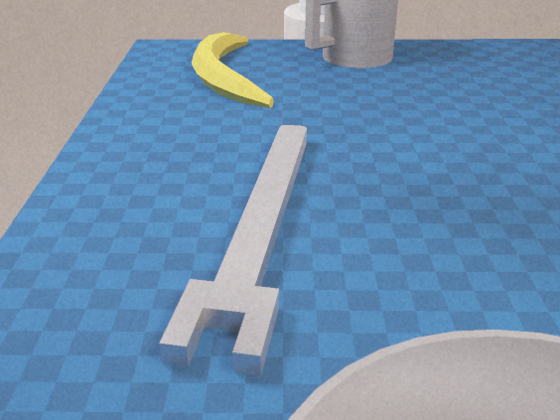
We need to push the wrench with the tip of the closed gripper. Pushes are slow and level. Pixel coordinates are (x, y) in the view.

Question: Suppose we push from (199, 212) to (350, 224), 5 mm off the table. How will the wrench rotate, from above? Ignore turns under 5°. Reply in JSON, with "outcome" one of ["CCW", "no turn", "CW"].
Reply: {"outcome": "CW"}
